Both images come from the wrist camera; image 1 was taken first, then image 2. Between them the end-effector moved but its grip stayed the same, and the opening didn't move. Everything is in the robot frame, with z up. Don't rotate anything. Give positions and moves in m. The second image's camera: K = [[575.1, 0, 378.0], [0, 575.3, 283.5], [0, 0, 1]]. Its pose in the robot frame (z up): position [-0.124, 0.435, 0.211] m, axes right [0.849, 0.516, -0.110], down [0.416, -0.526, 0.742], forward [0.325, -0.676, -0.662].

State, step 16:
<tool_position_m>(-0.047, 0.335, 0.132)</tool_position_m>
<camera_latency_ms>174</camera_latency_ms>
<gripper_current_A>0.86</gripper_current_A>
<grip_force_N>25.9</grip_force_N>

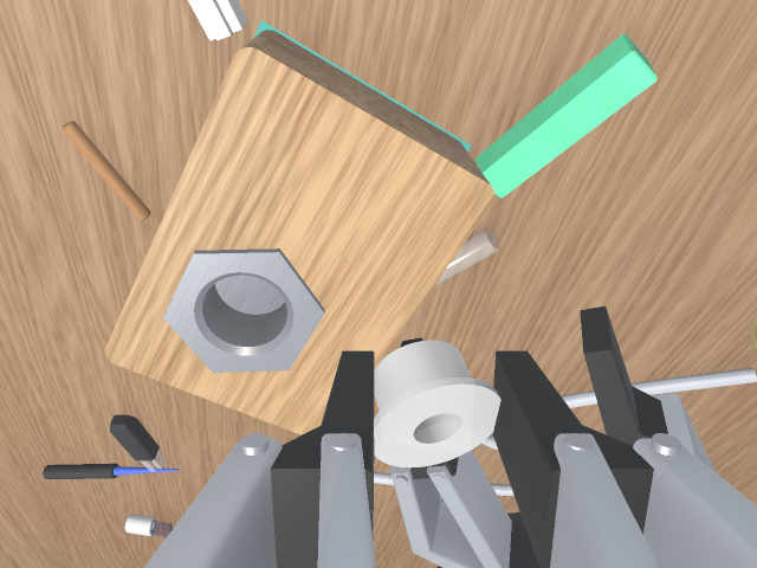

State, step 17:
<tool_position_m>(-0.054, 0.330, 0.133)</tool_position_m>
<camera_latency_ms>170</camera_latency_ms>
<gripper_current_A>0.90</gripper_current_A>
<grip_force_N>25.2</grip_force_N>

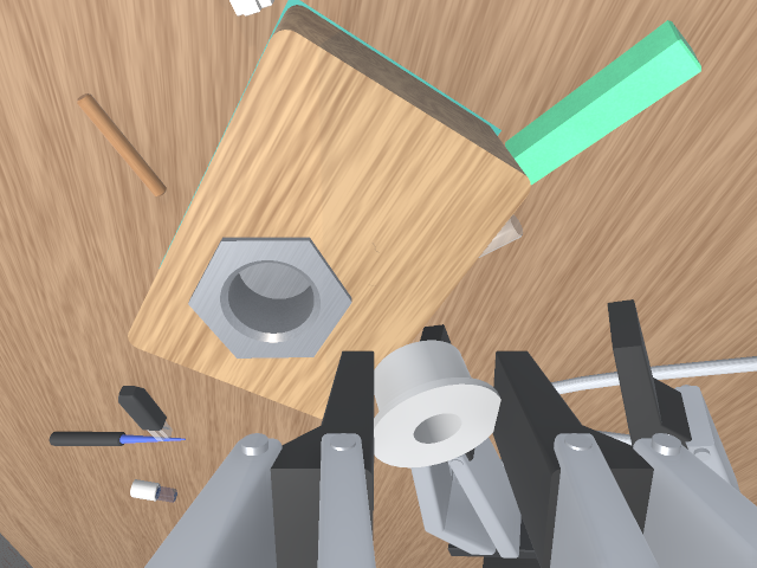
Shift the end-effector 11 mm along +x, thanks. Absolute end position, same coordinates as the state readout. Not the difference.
(-0.043, 0.330, 0.133)

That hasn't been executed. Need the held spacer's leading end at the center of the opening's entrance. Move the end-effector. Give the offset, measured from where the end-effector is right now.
(-0.036, -0.028, -0.023)

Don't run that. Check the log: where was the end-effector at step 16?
(-0.047, 0.335, 0.132)
